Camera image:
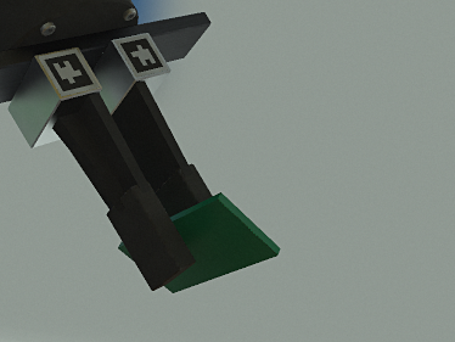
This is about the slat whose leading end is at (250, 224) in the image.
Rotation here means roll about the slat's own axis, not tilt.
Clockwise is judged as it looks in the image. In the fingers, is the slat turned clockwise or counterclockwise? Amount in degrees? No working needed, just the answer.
counterclockwise, 30°

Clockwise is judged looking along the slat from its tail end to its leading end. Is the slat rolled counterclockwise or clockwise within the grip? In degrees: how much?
clockwise, 30°

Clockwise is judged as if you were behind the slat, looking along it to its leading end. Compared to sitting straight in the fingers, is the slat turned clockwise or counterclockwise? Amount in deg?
clockwise, 30°

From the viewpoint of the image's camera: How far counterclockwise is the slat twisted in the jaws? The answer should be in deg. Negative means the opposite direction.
30
